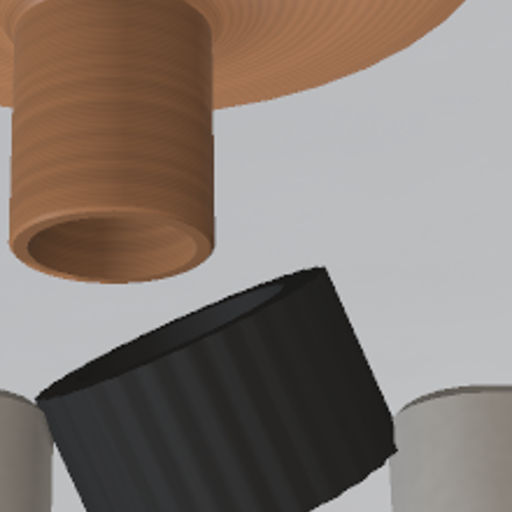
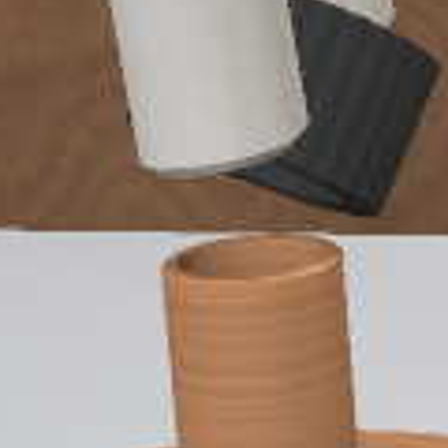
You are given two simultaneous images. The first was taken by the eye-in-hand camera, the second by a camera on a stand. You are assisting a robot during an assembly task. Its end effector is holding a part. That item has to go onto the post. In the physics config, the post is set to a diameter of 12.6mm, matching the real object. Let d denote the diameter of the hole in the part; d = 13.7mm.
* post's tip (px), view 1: (112, 249)
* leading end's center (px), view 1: (179, 332)
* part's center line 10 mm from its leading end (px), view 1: (247, 482)
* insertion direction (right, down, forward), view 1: [0.00, -0.95, 0.33]
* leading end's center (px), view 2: (252, 167)
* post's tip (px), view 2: (251, 256)
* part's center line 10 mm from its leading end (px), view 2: (306, 36)
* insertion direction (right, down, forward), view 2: [0.14, 0.95, 0.29]
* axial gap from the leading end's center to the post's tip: 5.5 mm
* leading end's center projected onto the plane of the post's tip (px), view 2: (258, 241)
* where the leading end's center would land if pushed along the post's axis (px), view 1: (178, 247)
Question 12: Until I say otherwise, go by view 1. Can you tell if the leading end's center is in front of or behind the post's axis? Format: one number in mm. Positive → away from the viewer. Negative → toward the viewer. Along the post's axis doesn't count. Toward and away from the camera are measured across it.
-0.3
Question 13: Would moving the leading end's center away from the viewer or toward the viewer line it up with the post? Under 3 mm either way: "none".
none
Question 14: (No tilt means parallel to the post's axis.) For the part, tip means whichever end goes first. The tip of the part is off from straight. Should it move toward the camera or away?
away
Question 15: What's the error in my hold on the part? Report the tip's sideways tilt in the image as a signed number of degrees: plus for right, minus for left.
-24°
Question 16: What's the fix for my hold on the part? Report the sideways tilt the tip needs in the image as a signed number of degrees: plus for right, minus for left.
24°
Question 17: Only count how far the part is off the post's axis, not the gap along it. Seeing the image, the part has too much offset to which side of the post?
The right
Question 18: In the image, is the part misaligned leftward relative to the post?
No
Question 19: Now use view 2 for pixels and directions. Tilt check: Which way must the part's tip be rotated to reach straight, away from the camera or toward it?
The tip must be rotated 21° away from the camera.
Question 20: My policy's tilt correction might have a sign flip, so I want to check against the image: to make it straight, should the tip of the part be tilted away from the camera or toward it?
The tip should be tilted away from the camera.
